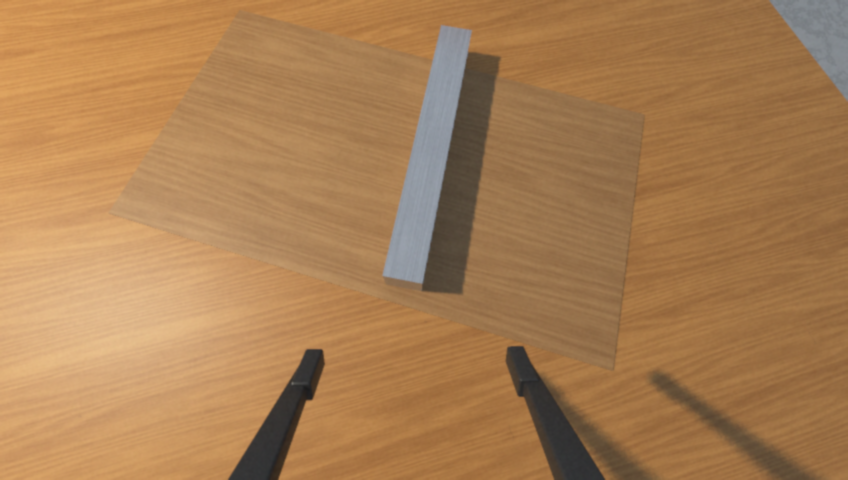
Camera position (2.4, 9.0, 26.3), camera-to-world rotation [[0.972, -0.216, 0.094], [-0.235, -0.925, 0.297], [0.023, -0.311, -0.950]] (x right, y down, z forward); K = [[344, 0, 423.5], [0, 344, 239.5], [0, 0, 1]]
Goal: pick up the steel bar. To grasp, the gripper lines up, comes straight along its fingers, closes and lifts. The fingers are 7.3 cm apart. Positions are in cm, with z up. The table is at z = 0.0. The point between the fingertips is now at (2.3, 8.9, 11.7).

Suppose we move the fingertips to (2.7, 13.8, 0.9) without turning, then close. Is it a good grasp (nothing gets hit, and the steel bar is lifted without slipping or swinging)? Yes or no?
No
